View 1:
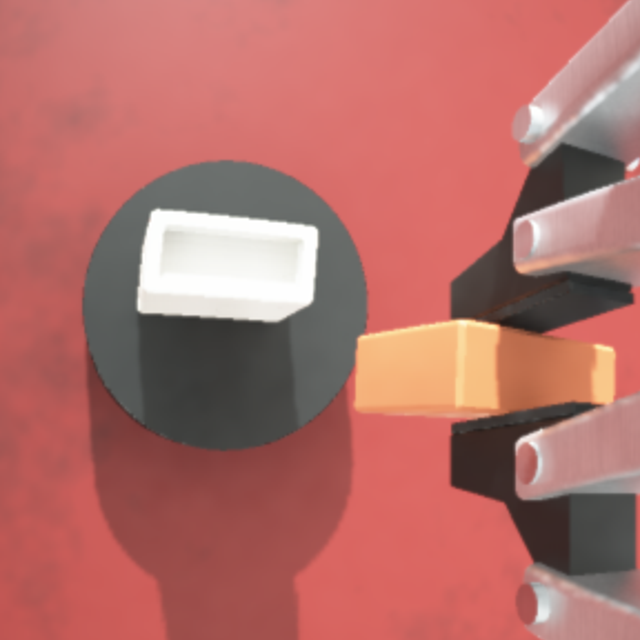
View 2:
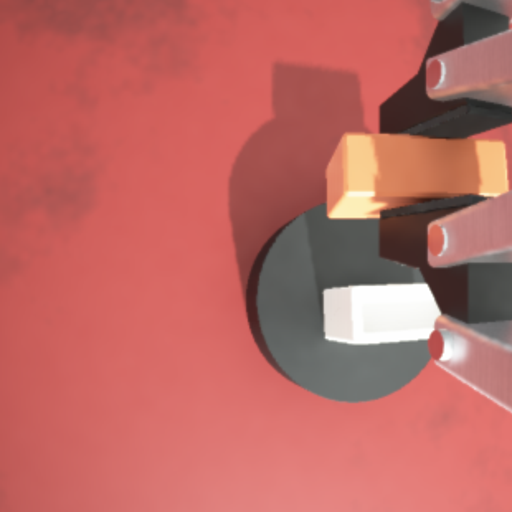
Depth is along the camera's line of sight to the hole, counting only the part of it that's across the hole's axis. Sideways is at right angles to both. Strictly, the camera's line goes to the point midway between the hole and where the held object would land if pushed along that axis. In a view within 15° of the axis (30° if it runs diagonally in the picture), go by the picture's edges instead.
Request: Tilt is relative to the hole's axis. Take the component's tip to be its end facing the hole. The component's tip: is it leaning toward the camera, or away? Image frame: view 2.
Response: away

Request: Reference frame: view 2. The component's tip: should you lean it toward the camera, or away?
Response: toward

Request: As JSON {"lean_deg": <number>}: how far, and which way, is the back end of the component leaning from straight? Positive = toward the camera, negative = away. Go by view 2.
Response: {"lean_deg": 11.5}

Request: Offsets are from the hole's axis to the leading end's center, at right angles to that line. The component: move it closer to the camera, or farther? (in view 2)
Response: Farther

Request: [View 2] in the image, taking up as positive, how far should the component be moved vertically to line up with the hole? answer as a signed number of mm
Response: -29.7 mm
